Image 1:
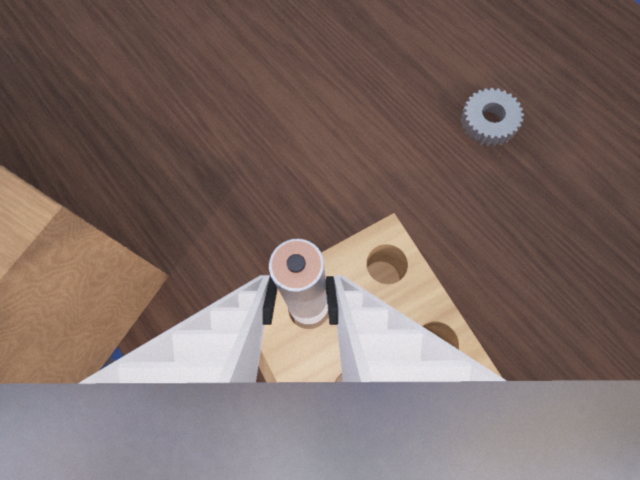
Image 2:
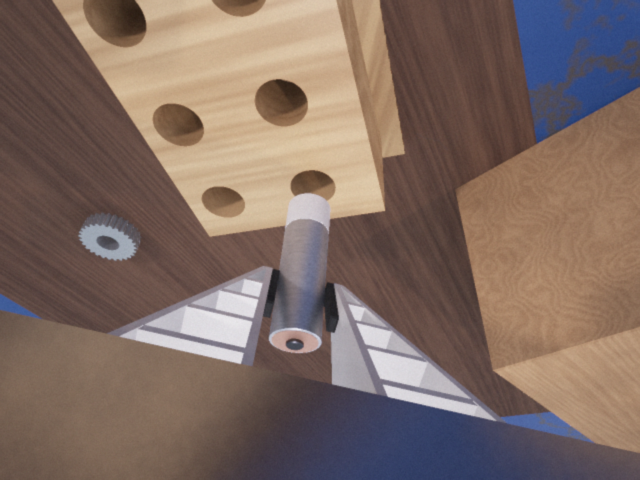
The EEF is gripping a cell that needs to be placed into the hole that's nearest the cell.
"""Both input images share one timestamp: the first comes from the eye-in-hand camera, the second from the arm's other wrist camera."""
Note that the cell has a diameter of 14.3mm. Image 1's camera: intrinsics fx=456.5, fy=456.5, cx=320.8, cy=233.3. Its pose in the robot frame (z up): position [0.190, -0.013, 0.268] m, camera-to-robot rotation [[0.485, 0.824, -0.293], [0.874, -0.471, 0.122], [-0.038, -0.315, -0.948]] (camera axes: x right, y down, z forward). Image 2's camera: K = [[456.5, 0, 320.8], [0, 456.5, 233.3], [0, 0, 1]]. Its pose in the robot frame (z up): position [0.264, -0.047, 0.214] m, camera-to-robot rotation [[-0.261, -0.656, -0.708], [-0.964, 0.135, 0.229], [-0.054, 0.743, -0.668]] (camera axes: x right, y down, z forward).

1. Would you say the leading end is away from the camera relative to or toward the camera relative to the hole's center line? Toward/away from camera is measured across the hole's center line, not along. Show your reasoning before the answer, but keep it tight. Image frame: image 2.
Leading end at [309, 207], hole at [312, 187]
Gap along the axis ≈ 10.9 mm
Pushed straight in, it lands at [311, 186]
Its miss has a component of 1.5 px toward the camera
Scale that way ≈ 2.08 px/mm
Offset = 1.5 / 2.08 = 0.7 mm
Answer: Toward
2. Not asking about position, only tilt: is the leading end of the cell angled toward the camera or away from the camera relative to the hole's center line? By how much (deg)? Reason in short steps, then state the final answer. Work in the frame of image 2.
If it were straight, the cell would be seen about 45° from end-on
It's seen about 47° from end-on
Its tail end leans 47 - 45 = 2° away from the camera, so its leading end points toward the camera
Answer: Toward, 2°
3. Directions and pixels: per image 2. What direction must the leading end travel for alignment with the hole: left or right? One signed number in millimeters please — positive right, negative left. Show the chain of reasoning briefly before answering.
Leading end at [309, 207], hole at [312, 187]
Gap along the axis ≈ 10.9 mm
Pushed straight in, it lands at [311, 186]
Its miss has a component of 1.4 px left
Scale that way ≈ 2.8 px/mm
Offset = 1.4 / 2.8 = 0.5 mm
Answer: +0.5
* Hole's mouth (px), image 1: [309, 307]
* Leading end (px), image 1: [308, 304]
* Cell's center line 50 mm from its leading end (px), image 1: [296, 264]
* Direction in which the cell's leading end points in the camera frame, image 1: [0.04, 0.35, 0.93]
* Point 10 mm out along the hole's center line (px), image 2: [311, 207]
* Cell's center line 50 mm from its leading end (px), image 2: [294, 342]
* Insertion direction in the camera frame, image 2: [0.05, -0.74, 0.67]
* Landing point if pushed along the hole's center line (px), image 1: [310, 309]
